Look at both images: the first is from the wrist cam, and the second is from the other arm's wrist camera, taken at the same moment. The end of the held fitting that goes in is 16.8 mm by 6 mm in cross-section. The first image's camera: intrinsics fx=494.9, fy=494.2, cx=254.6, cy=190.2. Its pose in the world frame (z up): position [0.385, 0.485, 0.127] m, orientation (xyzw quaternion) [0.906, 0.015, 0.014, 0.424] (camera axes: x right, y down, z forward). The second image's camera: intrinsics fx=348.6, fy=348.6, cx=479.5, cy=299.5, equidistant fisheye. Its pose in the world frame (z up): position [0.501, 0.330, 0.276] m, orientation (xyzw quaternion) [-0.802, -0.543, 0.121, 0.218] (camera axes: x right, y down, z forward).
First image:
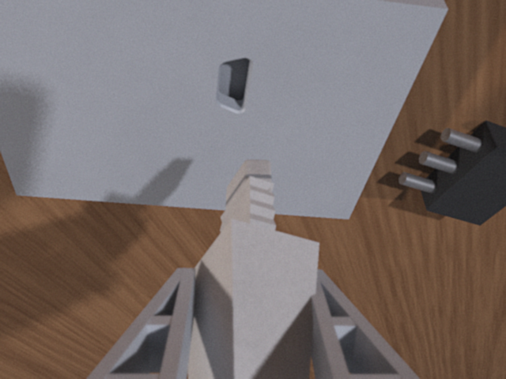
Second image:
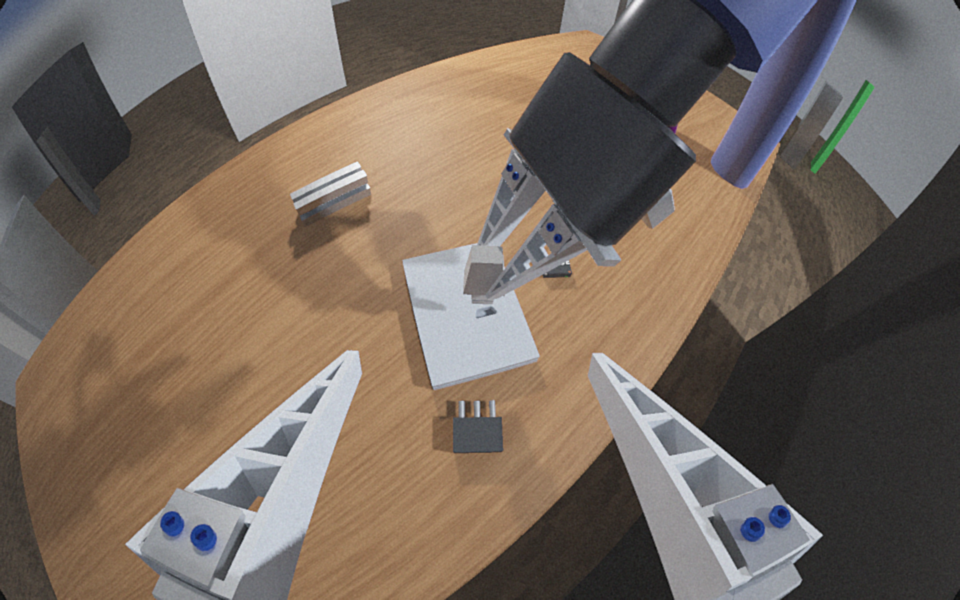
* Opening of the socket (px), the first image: x=233, y=86
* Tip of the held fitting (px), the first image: x=246, y=176
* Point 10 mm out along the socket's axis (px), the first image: x=232, y=109
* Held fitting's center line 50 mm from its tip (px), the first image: x=246, y=372
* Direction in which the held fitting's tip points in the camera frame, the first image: [-0.01, -0.77, 0.64]
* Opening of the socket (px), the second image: x=485, y=311
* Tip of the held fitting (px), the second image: x=482, y=300
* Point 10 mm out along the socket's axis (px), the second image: x=485, y=306
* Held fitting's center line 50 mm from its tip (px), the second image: x=486, y=263
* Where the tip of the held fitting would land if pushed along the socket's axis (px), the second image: x=480, y=317
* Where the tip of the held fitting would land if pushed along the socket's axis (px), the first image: x=245, y=101

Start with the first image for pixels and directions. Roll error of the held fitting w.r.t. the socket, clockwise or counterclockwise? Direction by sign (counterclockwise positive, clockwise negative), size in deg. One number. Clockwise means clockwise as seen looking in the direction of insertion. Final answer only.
-18

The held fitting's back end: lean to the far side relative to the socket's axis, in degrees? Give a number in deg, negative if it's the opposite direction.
0

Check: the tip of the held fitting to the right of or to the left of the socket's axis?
Right

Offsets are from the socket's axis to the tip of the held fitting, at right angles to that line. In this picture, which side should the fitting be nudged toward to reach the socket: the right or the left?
It should be nudged toward the left.

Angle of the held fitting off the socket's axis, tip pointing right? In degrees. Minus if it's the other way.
0

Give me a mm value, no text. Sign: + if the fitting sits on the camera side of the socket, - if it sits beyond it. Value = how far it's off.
-5.7

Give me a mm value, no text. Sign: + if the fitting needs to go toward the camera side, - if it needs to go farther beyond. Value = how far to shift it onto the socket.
5.7
